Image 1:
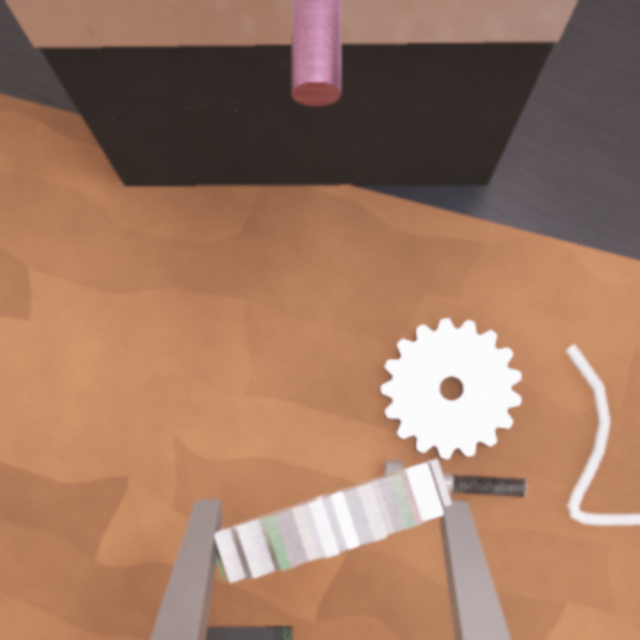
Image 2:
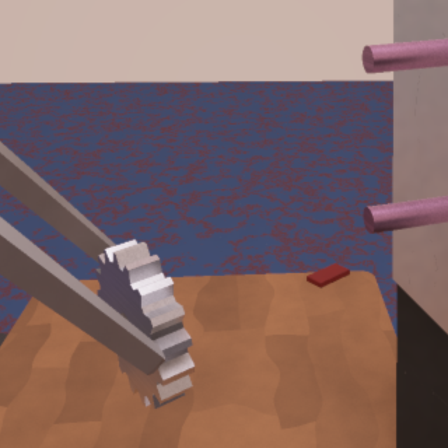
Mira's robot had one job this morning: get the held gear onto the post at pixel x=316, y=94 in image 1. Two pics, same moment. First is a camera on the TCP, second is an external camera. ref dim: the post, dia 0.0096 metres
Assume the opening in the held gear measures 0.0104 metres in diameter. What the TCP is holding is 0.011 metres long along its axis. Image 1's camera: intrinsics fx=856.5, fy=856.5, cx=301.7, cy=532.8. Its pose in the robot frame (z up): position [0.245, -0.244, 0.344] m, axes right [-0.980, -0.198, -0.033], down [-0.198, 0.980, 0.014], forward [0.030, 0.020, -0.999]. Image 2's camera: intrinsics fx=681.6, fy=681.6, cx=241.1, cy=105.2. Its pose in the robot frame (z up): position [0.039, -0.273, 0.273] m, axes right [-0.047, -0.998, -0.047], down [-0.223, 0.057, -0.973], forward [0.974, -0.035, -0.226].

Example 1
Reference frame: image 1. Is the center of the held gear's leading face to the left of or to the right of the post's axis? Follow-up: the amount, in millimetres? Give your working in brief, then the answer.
Leading end at (321, 497), post at (316, 94)
Gap along the axis ≈ 77.8 mm
Pushed straight on, it lands at (324, 145)
Its miss has a component of 8.5 px to the right
Scale that way ≈ 4.81 px/mm
Offset = 8.5 / 4.81 = 1.8 mm
So: Right, 1.8 mm
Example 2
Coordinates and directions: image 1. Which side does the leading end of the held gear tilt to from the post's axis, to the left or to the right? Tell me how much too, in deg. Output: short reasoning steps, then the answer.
Leading end at (321, 497)
10 mm back along its center line: (335, 539)
If it were straight, that would be at (321, 542)
The difference has a component of 14.3 px to the right
At about 4.49 px/mm, that's 14.3 / 4.49 = 3.2 mm
Its rear end leans asin(3.2 / 10) = 19° that way, so its leading end points to the left
So: Left, 19°
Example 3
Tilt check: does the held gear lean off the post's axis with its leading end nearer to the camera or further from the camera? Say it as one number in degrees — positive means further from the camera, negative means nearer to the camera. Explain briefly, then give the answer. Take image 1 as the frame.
If it were straight, the held gear would be seen about 88° from end-on
It's seen about 91° from end-on
Its rear end leans 91 - 88 = 3° further from the camera, so its leading end points nearer to the camera
So: -3
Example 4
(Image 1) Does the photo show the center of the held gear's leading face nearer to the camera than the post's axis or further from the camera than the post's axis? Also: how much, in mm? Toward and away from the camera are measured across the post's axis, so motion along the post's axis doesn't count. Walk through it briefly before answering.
Image 1: leading end at (321, 497), post at (316, 94)
Image 2: leading end at (156, 316), post at (368, 220)
Let g be the gap along the axis, d the offset away from image 1's camera, and s the offset to the right in image 1
s ≈ 1.8 mm
In image 1 it looks 79.8 mm out along the axis: 0.9 g + 0.44 d = 79.8
In image 2 it looks 21.3 mm across the axis (down is positive): 0.9 d + 0.43 s = 21.3
Solving: g = 77.5 mm, d = 22.8 mm
So: Further, 22.8 mm
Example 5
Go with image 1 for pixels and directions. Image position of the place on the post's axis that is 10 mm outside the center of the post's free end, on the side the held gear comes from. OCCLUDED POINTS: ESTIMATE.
(315, 145)
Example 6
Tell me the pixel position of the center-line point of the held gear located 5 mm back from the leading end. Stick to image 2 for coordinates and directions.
(142, 321)
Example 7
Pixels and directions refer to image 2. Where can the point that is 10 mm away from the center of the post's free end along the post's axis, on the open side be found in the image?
(342, 224)
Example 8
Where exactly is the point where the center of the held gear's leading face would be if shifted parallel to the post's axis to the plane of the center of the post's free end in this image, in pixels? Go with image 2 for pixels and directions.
(370, 280)
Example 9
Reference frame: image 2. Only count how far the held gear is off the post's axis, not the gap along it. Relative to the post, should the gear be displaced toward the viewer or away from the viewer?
Toward the viewer
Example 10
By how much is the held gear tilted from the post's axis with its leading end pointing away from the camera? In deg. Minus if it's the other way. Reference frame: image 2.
15
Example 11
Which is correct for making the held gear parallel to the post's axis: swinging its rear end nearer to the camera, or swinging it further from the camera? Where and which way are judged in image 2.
Further
